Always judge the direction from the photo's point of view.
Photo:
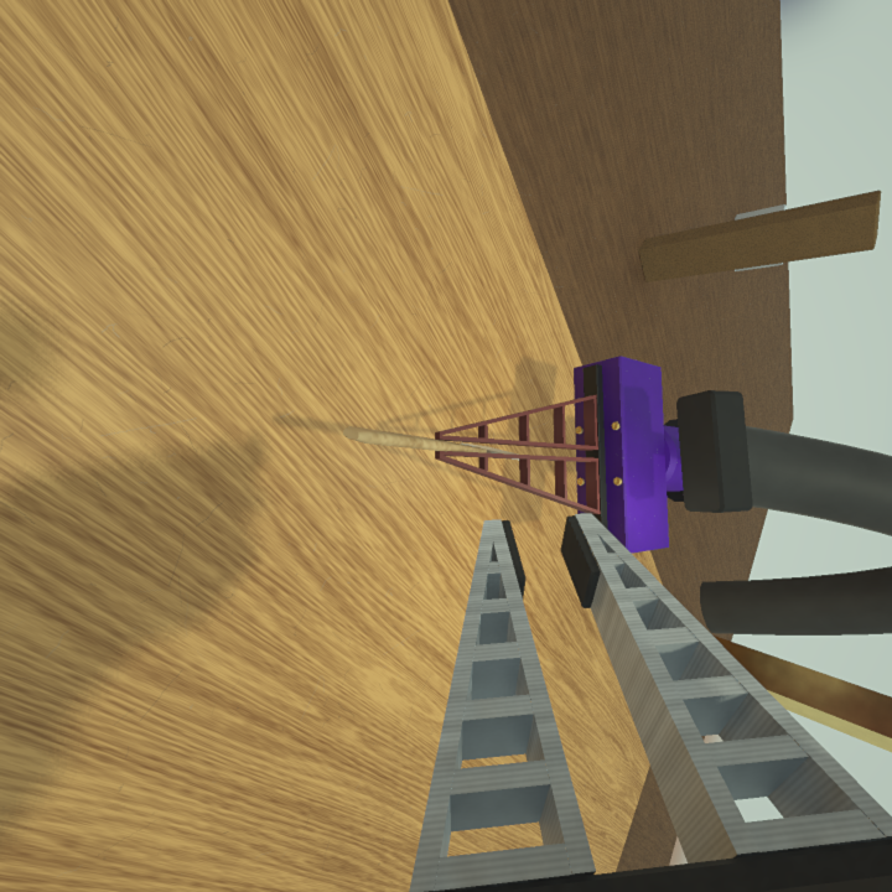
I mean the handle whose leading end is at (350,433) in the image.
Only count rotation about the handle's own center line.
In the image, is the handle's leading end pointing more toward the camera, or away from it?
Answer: toward

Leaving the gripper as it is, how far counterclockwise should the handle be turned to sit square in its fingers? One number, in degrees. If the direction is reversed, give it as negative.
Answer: 15
